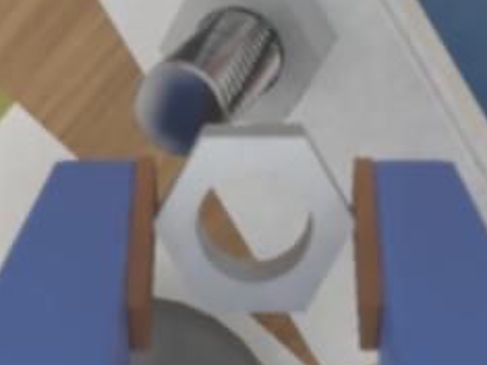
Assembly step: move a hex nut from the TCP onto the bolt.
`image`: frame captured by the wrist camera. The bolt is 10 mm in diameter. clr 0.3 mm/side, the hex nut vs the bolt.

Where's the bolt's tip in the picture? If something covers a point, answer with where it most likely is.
x=178, y=111
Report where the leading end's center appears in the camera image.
x=254, y=206
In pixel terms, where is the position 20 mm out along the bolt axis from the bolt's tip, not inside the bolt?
x=100, y=187
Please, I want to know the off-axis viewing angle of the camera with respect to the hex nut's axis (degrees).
11.7°
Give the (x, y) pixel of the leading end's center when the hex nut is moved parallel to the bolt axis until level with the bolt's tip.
x=263, y=194
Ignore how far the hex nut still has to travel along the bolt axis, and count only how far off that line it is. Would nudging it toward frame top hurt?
No
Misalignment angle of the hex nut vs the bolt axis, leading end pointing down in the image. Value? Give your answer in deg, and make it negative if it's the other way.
11.8
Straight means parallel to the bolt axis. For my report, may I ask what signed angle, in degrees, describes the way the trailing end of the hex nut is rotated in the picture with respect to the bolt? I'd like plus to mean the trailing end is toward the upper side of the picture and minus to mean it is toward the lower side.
+11.8°
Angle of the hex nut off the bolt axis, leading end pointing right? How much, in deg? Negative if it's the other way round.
-16.7
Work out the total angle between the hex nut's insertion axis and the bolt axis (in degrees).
20.6°
